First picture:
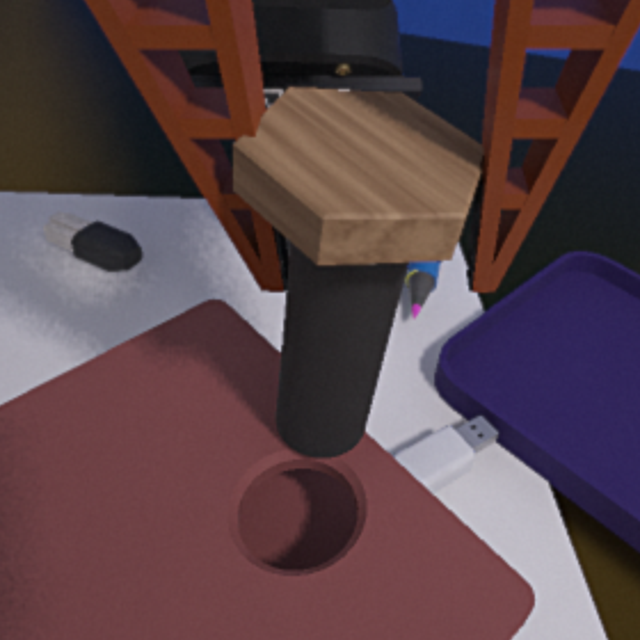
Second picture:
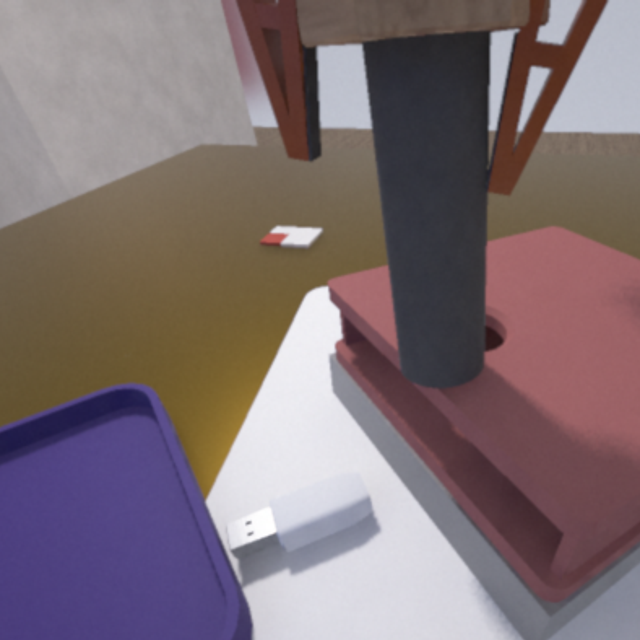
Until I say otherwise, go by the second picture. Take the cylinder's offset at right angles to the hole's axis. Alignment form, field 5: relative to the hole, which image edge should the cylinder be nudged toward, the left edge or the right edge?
Right edge
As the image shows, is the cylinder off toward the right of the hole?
No
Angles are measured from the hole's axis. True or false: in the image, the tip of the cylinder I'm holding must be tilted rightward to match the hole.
False
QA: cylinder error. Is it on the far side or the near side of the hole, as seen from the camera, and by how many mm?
Near side, 20 mm
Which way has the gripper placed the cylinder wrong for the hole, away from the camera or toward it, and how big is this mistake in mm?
Toward the camera, 20 mm.
